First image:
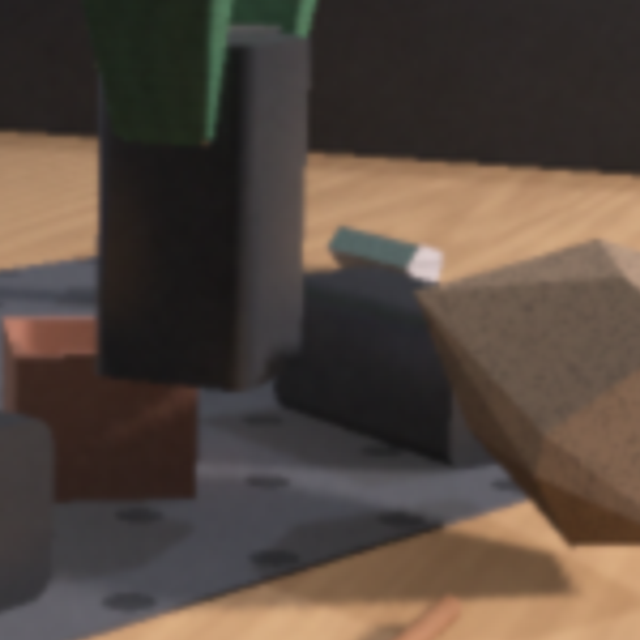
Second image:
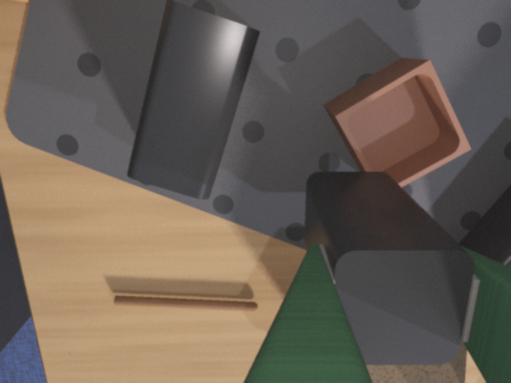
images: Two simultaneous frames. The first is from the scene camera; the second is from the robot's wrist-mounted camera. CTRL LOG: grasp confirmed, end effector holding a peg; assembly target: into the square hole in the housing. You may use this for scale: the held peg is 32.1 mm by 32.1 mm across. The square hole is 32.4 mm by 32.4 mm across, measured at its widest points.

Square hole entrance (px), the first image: (97, 335)
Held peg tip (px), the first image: (199, 367)
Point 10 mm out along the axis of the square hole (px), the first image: (98, 286)
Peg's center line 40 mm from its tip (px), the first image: (203, 159)
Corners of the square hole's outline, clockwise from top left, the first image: (12, 320), (166, 317), (188, 351), (23, 353)
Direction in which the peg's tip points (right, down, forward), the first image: [-0.02, 0.98, 0.21]
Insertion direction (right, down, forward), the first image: [-0.02, 0.98, 0.21]
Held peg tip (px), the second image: (347, 211)
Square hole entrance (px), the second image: (404, 133)
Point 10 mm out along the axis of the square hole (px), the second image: (413, 138)
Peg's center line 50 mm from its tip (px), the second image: (384, 282)
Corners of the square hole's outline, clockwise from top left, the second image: (342, 118), (427, 68), (464, 147), (383, 191)
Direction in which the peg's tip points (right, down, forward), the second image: [0.00, -0.32, 0.95]
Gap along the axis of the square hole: 0 mm
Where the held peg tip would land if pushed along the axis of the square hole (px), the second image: (347, 211)
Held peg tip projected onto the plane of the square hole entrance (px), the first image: (199, 368)
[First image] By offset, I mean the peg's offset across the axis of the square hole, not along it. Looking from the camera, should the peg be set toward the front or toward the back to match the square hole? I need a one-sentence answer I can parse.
It should be set toward the back.
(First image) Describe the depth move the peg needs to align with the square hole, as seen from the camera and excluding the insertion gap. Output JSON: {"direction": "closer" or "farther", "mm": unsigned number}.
{"direction": "farther", "mm": 29}
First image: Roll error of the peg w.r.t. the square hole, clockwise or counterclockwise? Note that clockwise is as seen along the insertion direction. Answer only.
Clockwise
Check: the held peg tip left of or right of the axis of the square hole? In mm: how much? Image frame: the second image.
Left, 18 mm
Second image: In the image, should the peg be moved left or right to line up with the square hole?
Right
